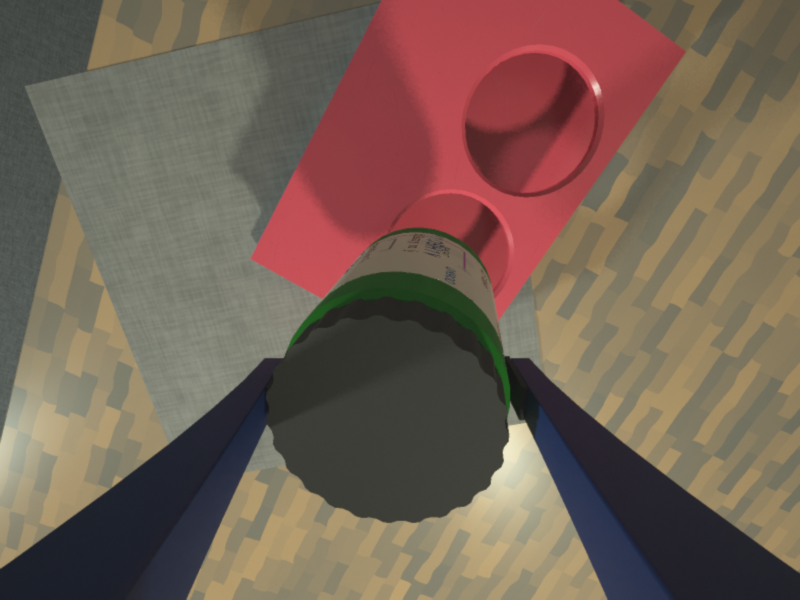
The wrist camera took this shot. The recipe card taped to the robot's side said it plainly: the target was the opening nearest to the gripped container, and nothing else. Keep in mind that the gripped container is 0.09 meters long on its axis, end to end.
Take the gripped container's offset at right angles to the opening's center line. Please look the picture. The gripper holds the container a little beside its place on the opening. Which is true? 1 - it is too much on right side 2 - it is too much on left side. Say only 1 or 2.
2
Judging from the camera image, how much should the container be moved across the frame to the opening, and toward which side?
17.7 mm toward the right
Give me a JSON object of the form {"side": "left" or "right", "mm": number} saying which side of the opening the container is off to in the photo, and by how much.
{"side": "left", "mm": 17.7}
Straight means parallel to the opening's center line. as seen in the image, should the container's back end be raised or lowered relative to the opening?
it should be raised.
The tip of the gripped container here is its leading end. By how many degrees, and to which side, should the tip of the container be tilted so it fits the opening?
8° to the left
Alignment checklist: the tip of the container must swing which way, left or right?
left
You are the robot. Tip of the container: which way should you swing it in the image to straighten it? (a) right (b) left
b
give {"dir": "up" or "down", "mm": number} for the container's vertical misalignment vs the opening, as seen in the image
{"dir": "down", "mm": 8.4}
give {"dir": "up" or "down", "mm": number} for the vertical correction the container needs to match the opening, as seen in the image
{"dir": "up", "mm": 8.4}
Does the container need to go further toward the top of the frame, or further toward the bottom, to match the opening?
Further toward the top
